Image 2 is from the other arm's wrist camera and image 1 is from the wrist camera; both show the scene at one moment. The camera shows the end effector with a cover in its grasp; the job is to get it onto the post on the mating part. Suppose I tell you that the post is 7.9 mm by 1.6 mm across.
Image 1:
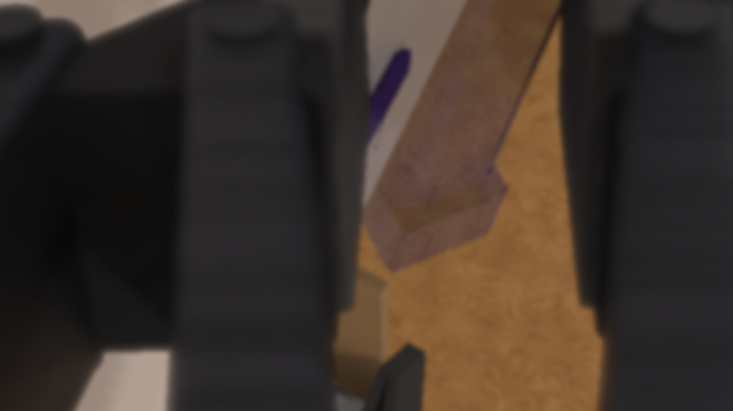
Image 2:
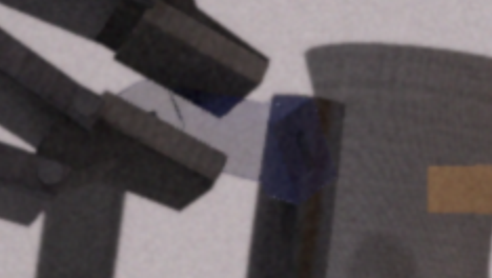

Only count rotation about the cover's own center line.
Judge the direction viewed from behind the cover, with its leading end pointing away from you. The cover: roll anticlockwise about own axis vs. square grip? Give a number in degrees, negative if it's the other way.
27
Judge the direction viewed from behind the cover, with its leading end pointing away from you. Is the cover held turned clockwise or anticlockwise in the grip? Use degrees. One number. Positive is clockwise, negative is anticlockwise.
-27
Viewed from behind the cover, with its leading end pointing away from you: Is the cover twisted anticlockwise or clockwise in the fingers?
anticlockwise
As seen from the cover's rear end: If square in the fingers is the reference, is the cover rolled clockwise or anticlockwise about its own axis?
anticlockwise
